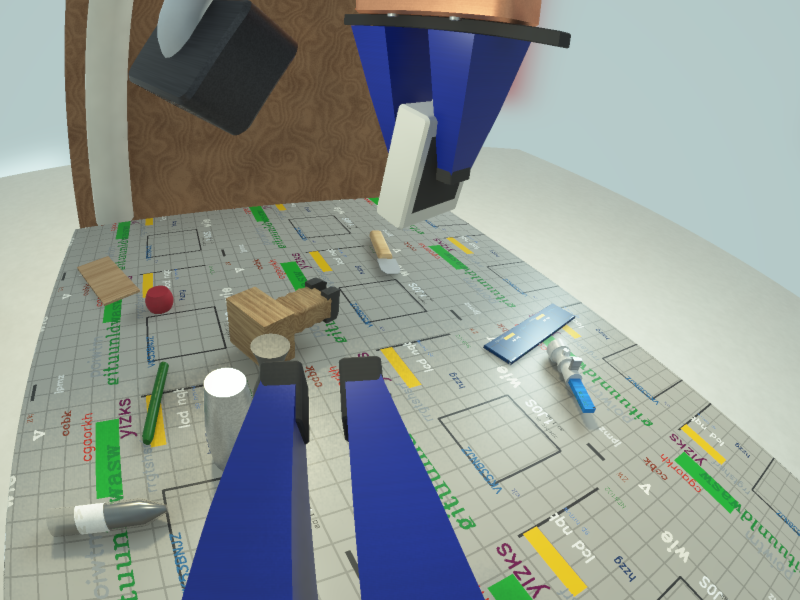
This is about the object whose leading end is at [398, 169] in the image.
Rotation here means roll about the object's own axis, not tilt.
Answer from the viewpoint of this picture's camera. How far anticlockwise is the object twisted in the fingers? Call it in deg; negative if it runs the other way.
-12
